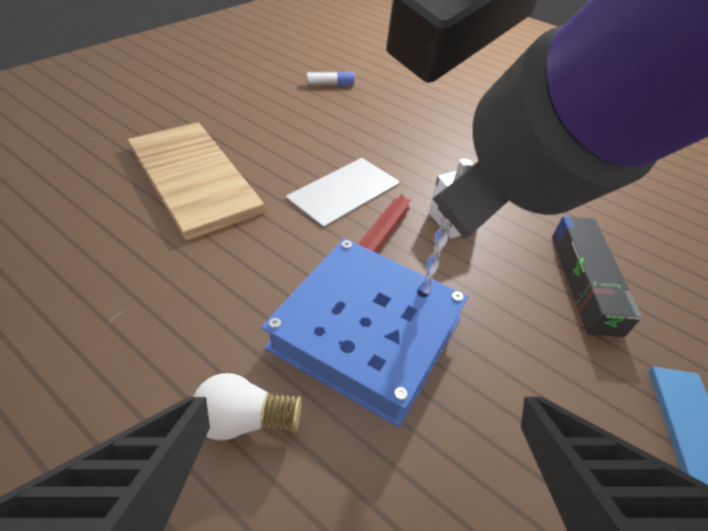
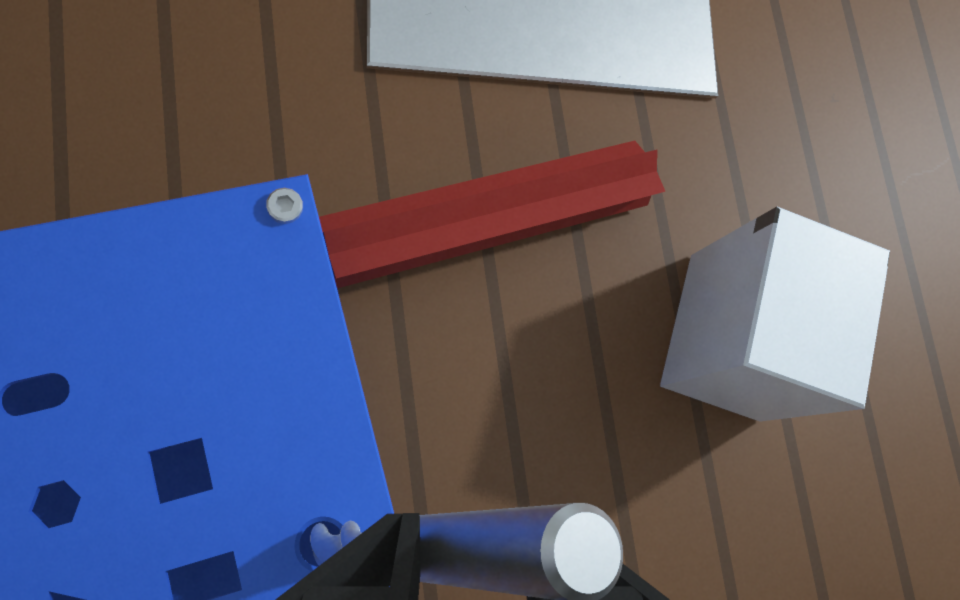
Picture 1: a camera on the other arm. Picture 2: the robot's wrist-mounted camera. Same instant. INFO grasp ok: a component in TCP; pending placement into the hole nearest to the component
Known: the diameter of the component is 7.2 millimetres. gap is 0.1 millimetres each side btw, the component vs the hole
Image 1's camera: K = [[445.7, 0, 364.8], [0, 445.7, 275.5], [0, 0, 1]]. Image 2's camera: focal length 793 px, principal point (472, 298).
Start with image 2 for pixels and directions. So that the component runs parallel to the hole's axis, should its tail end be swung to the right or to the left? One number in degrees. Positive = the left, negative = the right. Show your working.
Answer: Leading end at (321, 545)
50 mm back along its center line: (431, 548)
If it were straight, that would be at (333, 584)
The difference has a component of 98.2 px to the right
At about 9.31 px/mm, that's 98.2 / 9.31 = 10.5 mm
Its tail end leans asin(10.5 / 50) = 12° that way, so its leading end points to the left
Final answer: +12
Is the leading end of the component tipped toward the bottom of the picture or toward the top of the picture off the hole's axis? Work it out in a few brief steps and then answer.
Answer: Leading end at (321, 545)
50 mm back along its center line: (431, 548)
If it were straight, that would be at (333, 584)
The difference has a component of 32.9 px toward the top of the picture
At about 9.77 px/mm, that's 32.9 / 9.77 = 3.4 mm
Its tail end leans asin(3.4 / 50) = 4° that way, so its leading end points toward the bottom of the picture
Final answer: down
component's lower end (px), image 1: (423, 290)
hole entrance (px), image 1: (423, 292)
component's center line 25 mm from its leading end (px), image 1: (435, 256)
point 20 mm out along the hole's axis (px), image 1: (429, 269)
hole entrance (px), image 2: (322, 544)
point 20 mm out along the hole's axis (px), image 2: (325, 555)
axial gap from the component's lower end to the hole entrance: 1.7 mm
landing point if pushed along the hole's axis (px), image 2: (321, 544)
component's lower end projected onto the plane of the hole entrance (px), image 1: (423, 292)
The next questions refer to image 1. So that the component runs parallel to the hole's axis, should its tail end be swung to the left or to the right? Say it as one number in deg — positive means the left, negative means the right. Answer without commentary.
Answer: +3
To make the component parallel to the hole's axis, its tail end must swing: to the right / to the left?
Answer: left
